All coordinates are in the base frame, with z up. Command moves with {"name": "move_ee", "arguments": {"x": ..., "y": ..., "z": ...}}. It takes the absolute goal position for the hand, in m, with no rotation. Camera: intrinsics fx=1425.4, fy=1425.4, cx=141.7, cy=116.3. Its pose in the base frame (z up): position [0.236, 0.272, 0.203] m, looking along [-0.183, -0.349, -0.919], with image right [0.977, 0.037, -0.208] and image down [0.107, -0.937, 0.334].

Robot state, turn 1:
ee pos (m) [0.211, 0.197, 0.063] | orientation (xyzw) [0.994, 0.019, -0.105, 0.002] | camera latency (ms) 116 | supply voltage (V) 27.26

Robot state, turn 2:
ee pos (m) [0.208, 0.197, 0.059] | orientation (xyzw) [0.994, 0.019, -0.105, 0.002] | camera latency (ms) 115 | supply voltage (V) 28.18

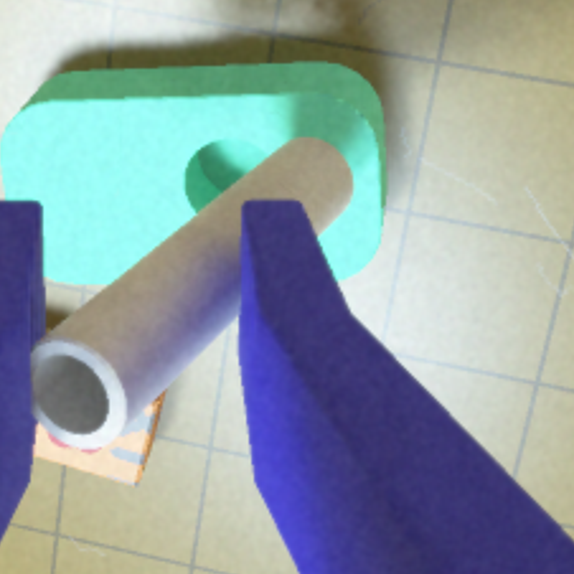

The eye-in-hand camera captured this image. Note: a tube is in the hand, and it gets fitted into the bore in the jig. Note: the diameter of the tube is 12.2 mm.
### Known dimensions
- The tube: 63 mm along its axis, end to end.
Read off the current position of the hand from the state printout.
[0.208, 0.197, 0.059]

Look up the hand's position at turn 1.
[0.211, 0.197, 0.063]

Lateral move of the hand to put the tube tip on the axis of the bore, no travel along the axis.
{"name": "move_ee", "arguments": {"x": 0.196, "y": 0.191, "z": 0.059}}
